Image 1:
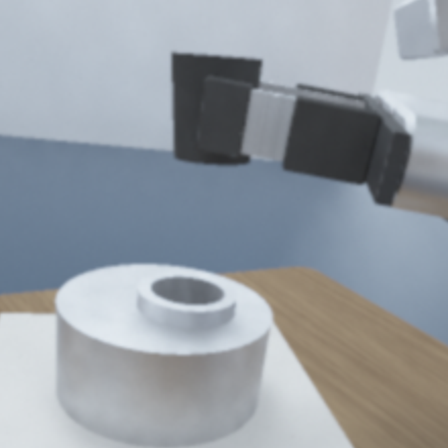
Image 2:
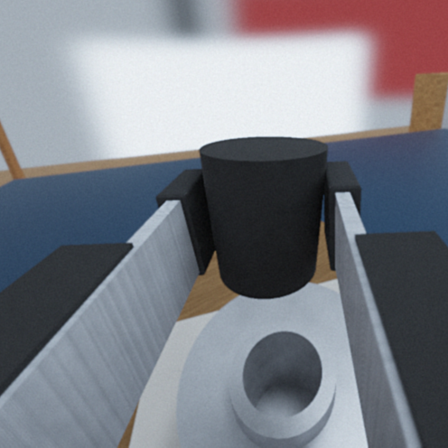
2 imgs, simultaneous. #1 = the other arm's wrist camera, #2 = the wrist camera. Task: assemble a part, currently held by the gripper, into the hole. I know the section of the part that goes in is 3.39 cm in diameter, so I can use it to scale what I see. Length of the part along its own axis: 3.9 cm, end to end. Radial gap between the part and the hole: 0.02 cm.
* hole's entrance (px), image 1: [187, 290]
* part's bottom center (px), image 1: [212, 159]
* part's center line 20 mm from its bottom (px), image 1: [214, 108]
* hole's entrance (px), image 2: [282, 368]
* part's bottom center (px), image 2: [268, 262]
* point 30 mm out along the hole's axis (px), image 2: [278, 317]
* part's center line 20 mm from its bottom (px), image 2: [266, 207]
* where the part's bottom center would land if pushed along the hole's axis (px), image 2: [279, 379]
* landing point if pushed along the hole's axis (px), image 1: [197, 292]

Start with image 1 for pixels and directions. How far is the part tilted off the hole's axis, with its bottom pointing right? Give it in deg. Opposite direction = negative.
+4

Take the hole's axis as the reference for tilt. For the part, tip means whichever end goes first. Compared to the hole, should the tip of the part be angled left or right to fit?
Left.

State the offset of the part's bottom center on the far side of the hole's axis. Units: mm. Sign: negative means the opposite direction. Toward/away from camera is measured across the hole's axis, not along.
-1.7

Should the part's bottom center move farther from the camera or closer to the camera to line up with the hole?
farther

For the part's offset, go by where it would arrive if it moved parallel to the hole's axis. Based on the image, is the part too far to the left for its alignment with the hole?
No

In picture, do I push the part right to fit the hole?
No

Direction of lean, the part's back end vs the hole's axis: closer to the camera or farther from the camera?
farther

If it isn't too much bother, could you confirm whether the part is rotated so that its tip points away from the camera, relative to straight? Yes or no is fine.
No
